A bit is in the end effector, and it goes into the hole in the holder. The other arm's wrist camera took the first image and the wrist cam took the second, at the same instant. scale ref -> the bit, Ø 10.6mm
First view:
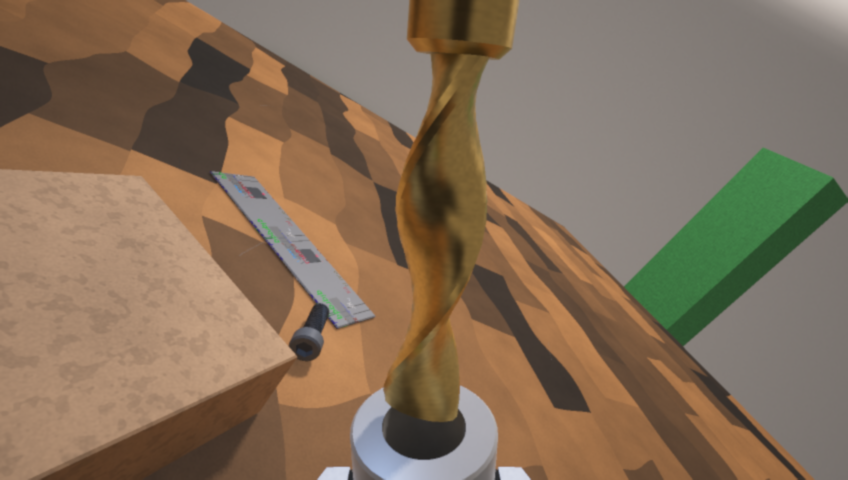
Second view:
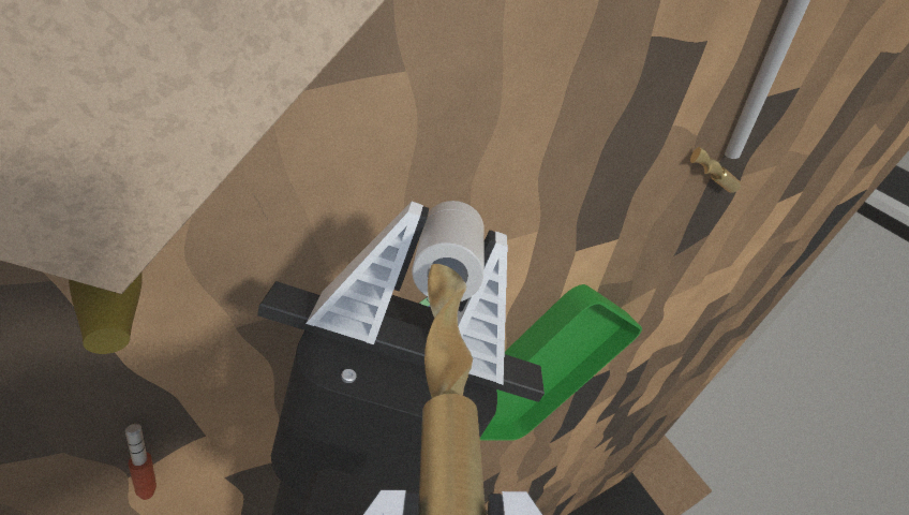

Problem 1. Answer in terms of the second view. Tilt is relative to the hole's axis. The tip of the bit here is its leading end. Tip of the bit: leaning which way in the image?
Left
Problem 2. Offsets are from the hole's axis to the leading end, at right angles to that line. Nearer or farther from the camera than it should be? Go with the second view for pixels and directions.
nearer
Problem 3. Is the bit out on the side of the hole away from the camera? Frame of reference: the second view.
No
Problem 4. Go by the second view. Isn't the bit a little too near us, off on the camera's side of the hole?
Yes
